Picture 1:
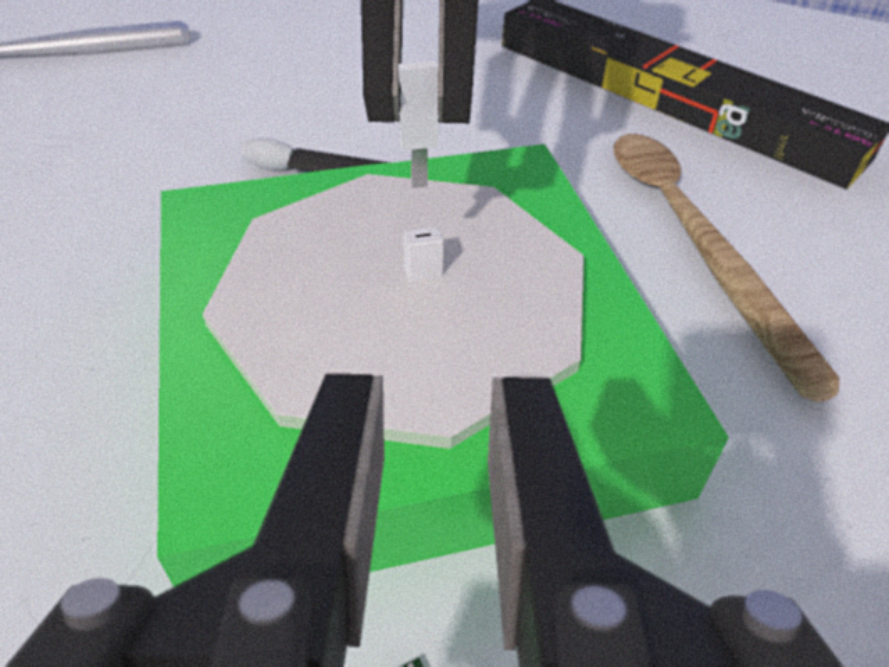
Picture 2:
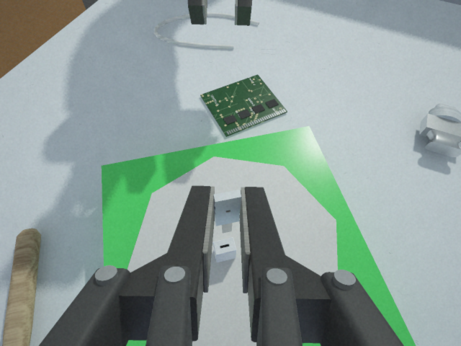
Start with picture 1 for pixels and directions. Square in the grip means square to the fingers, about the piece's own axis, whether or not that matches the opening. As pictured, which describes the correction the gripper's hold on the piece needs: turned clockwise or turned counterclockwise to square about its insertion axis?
It needs to be turned clockwise.
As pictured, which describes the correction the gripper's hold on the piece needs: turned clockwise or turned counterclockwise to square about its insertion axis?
It needs to be turned clockwise.
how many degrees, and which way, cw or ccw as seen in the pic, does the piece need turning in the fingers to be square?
13° cw
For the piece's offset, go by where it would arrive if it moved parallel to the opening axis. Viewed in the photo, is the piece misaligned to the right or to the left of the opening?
Left
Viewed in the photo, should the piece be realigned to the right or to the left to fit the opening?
Right
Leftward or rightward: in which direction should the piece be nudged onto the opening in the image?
Rightward
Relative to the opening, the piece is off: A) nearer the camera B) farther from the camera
A
